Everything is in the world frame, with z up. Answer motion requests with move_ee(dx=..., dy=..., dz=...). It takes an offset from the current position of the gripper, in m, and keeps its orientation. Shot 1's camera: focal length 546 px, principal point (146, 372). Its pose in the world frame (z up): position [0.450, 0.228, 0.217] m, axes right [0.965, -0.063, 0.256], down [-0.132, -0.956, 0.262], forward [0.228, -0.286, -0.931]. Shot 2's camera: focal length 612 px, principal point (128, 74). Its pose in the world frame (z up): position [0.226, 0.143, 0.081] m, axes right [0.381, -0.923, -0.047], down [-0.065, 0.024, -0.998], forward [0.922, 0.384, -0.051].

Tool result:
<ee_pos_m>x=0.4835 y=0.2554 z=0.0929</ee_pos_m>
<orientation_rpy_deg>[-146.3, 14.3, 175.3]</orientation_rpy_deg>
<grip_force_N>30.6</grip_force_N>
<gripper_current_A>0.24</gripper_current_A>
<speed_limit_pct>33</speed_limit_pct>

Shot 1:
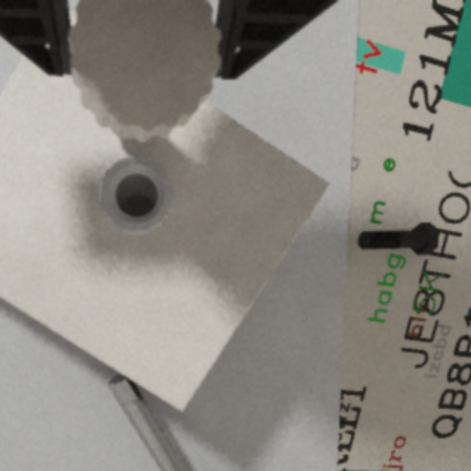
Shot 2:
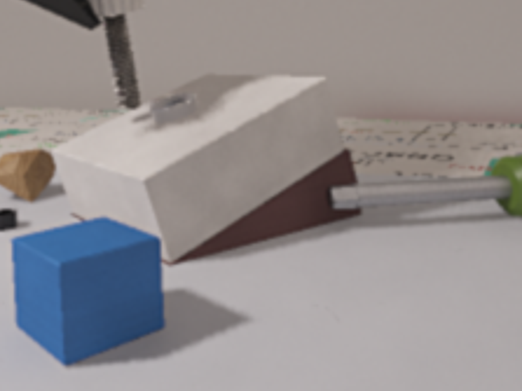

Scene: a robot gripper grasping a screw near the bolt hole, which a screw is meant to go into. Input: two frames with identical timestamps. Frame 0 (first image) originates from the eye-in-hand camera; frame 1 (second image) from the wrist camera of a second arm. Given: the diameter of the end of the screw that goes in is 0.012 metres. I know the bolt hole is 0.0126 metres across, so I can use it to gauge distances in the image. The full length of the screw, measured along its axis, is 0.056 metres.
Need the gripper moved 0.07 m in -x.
move_ee(dx=-0.0700, dy=0.0000, dz=0.0000)
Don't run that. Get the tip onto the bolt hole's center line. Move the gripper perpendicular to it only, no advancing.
move_ee(dx=0.0003, dy=-0.0206, dz=0.0041)
